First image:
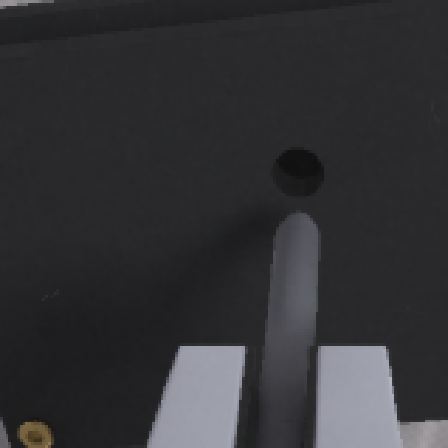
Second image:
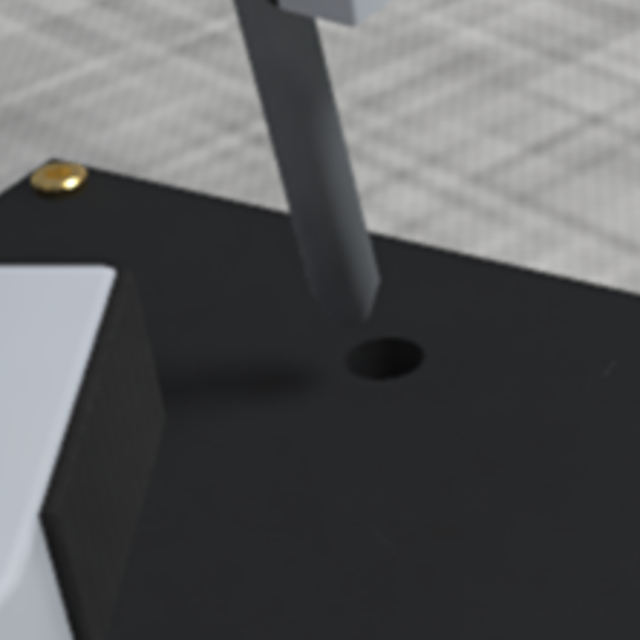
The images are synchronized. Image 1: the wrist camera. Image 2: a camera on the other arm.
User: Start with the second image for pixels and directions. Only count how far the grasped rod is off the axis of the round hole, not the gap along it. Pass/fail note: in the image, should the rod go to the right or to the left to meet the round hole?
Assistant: To the right
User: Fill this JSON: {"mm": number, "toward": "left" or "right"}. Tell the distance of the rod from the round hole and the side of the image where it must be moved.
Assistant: {"mm": 2.4, "toward": "right"}
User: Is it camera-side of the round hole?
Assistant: Yes.
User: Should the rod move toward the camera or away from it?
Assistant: away
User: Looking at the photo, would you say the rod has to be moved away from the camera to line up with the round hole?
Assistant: Yes
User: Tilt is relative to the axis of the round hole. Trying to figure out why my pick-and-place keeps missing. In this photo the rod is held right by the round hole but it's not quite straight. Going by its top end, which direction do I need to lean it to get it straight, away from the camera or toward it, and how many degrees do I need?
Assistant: Away from the camera, 7°
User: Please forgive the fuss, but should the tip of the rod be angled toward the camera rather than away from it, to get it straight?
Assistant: Yes
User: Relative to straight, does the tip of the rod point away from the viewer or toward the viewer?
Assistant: away
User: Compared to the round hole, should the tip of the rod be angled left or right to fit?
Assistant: Left.
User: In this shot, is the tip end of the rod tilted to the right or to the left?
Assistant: It's tilted to the right.
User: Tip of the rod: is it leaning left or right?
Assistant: Right.
